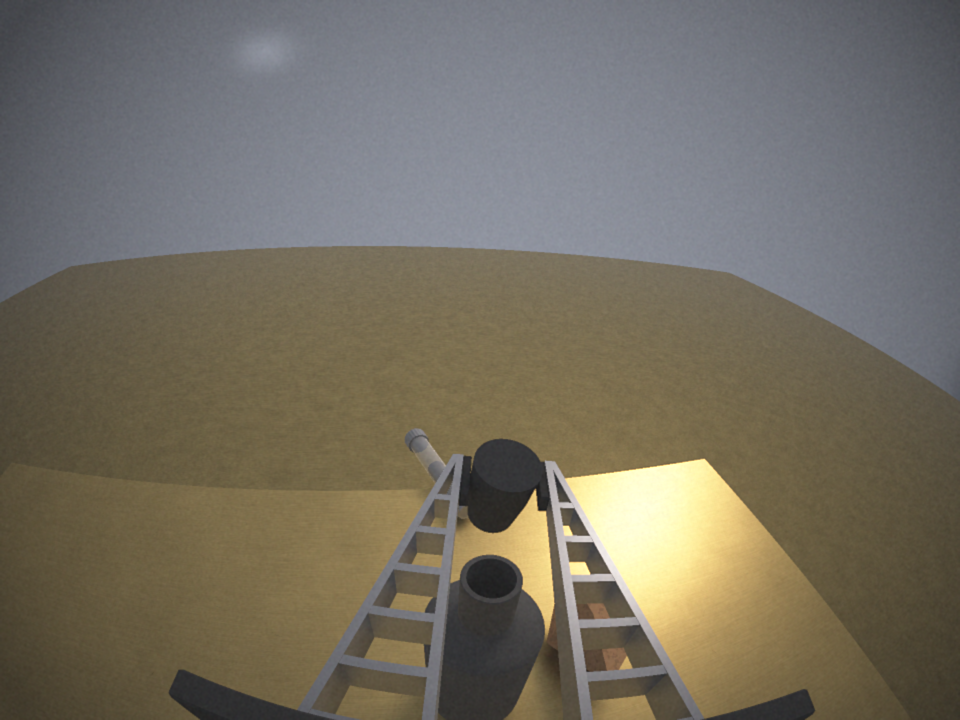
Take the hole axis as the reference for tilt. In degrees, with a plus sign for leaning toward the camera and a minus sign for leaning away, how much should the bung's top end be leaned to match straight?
-8.5°
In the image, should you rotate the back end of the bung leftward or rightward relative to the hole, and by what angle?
Leftward, 7.7°
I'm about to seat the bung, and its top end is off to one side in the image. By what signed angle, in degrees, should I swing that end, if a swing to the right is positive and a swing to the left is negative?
-7.7°
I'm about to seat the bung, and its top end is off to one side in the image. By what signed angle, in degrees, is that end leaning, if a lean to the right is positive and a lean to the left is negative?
7.7°
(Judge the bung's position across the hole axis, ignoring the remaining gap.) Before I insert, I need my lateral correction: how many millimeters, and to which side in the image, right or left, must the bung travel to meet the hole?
3.4 mm, right
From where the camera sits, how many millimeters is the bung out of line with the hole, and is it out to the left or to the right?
3.4 mm, to the left
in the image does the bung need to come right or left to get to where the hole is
right
